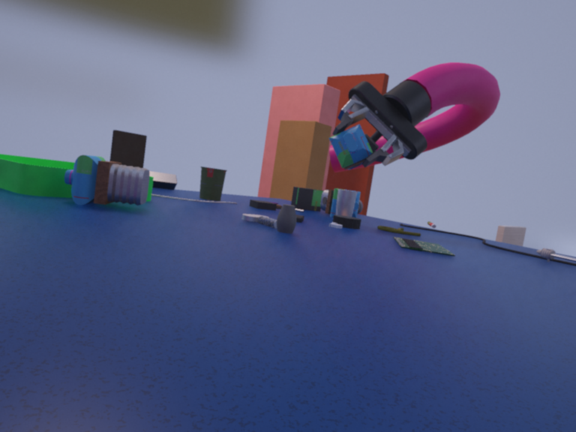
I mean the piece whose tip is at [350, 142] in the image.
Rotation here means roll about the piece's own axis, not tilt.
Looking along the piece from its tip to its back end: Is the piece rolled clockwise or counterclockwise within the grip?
clockwise
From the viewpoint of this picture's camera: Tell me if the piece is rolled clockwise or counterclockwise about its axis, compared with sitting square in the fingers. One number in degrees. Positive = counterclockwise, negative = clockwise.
-19
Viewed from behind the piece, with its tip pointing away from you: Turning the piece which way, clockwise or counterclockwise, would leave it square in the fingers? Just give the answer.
clockwise
